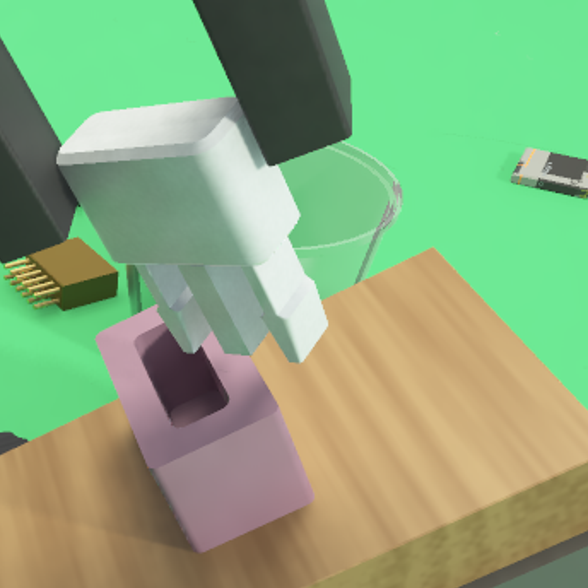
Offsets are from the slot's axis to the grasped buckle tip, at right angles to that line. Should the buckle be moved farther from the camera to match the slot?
Yes
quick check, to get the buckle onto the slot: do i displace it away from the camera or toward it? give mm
away from the camera, 9.1 mm
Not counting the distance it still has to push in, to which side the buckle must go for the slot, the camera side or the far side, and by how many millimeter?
To the far side, 9.1 mm.
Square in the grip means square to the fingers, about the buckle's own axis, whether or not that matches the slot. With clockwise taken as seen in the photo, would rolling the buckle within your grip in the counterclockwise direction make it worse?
No
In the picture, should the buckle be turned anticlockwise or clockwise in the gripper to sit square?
anticlockwise
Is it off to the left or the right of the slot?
right
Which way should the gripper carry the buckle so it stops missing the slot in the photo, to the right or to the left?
It should carry it to the left.
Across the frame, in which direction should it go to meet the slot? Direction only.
left
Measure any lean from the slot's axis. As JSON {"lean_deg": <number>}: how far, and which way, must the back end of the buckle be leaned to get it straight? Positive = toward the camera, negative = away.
{"lean_deg": 4.9}
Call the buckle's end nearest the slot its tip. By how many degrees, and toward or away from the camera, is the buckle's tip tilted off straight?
4.9 degrees, toward the camera.
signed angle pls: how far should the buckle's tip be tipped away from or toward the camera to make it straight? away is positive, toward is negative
+4.9°
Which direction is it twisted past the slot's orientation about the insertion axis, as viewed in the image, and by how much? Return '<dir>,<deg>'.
counterclockwise,39.2
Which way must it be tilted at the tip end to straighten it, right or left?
left
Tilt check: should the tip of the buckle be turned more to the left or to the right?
left
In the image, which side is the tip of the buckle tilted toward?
Right
